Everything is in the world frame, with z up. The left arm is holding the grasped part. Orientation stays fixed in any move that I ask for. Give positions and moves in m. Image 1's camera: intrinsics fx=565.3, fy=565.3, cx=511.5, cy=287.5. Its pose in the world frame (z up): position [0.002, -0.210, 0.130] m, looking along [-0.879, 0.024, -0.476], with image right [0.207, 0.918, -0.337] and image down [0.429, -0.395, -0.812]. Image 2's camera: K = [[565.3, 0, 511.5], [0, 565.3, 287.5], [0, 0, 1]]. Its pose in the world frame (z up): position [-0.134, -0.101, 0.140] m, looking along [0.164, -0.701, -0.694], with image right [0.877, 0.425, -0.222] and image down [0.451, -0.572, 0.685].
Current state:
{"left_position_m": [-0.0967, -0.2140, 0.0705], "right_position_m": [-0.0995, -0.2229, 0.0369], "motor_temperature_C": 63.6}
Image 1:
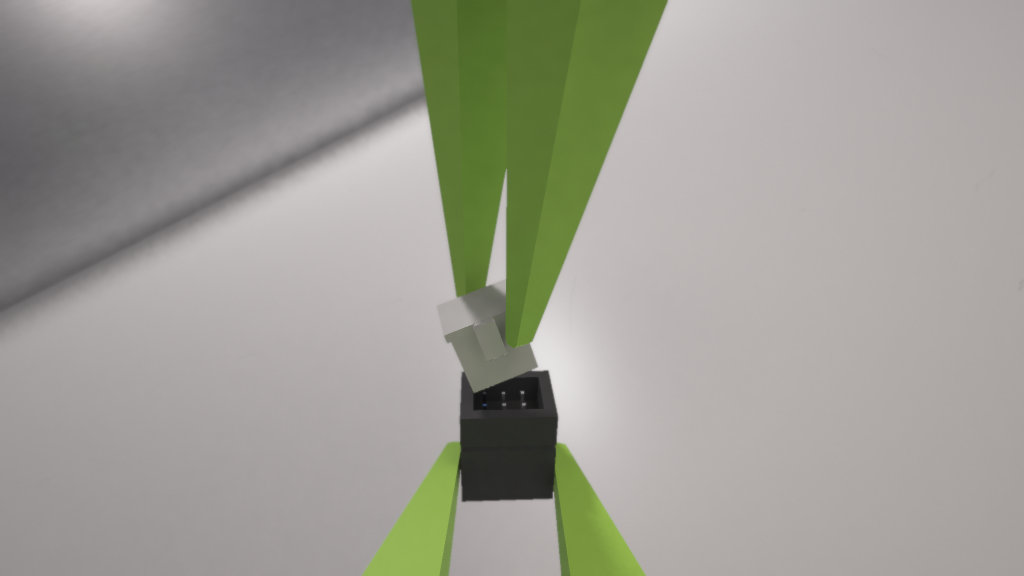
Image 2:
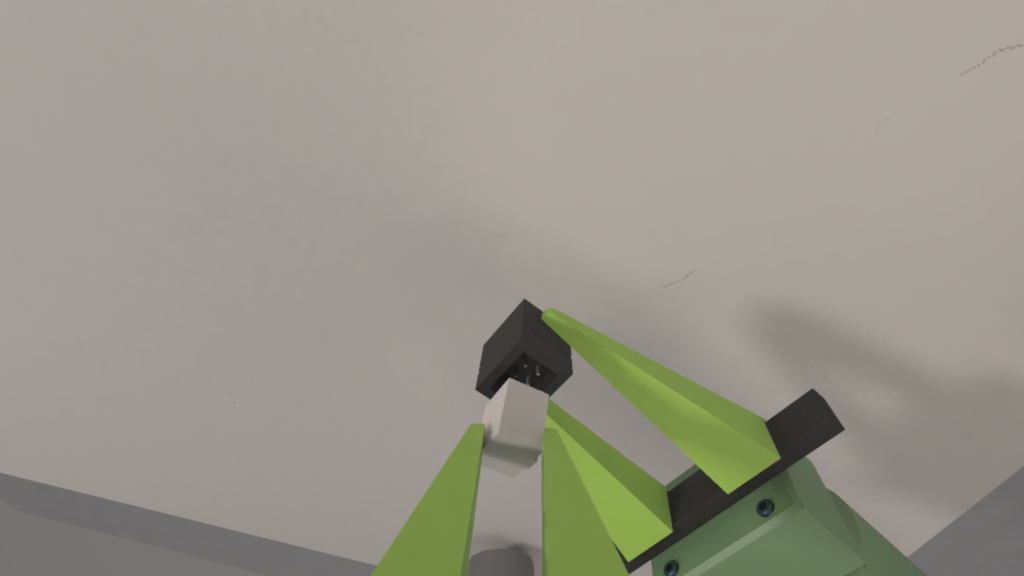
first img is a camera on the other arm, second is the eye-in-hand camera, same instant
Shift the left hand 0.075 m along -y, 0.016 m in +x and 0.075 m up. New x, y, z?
[-0.0807, -0.2890, 0.1455]
